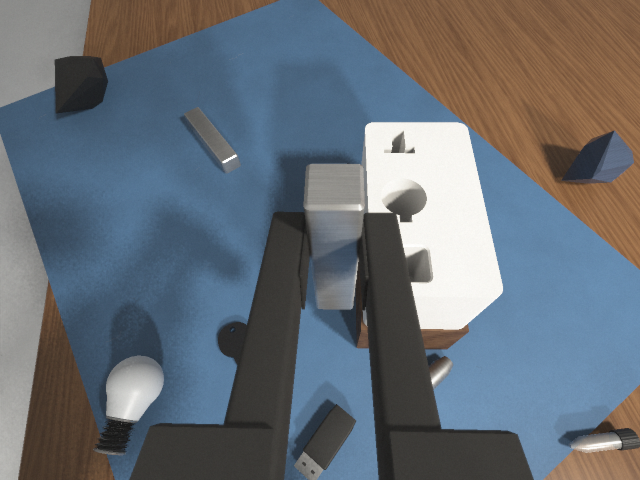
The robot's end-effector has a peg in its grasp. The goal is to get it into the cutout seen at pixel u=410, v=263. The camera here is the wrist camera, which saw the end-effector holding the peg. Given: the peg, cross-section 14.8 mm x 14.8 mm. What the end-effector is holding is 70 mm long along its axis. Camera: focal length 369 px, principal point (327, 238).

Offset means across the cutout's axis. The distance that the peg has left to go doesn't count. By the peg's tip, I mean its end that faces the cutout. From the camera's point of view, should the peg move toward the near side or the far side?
Toward the far side.

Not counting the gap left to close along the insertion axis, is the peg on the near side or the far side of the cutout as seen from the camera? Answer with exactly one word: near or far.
near

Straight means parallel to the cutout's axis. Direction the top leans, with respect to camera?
Away from the camera.

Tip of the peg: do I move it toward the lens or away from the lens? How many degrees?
Away from the lens, 2°

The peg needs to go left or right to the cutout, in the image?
Right
